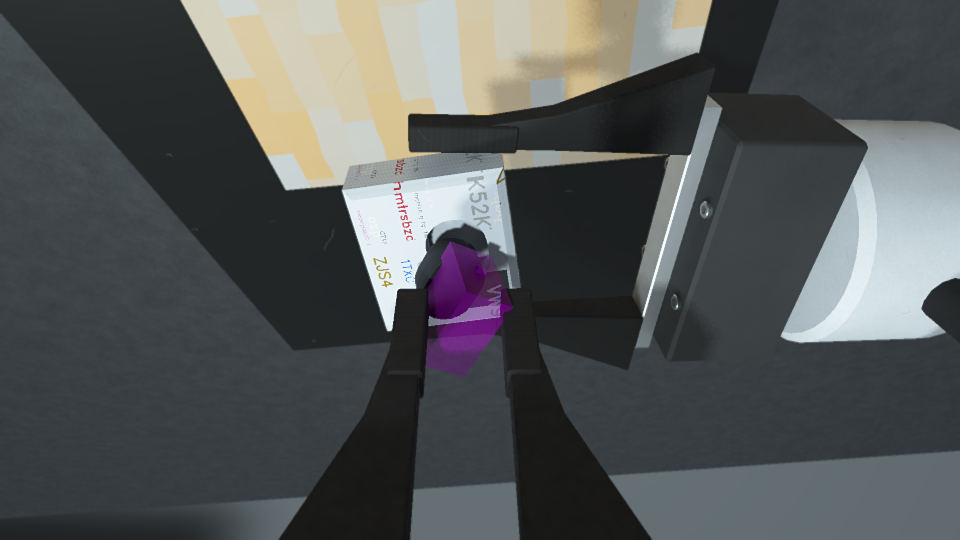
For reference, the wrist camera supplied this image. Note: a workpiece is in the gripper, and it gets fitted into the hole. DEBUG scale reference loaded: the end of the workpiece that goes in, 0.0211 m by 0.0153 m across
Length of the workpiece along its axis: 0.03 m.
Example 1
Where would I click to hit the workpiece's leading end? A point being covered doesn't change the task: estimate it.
(445, 266)
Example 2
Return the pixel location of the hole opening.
(458, 254)
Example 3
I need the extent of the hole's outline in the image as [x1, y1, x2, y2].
[425, 219, 489, 285]
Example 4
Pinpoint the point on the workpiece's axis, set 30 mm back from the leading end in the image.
(465, 335)
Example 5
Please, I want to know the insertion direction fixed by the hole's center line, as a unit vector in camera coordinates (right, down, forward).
[-0.02, -0.60, 0.80]
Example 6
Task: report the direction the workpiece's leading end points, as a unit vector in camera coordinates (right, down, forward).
[-0.21, -0.57, 0.79]
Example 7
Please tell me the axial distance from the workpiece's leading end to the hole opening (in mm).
1.9 mm
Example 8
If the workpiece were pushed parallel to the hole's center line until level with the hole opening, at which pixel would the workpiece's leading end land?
(445, 262)
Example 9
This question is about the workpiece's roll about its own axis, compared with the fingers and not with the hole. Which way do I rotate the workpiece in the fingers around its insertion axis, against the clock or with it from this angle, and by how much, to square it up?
Against the clock, 29°
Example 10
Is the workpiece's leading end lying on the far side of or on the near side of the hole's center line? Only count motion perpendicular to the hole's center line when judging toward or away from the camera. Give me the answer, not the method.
Far side
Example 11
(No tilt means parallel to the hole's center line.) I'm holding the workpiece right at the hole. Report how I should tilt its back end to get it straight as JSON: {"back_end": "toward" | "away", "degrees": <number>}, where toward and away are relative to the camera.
{"back_end": "away", "degrees": 2}
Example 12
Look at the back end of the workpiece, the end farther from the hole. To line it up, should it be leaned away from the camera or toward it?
Away
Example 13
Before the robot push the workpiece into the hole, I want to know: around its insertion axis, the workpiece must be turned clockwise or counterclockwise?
Counterclockwise
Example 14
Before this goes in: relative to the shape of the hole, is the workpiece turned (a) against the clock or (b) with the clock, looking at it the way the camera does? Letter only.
b
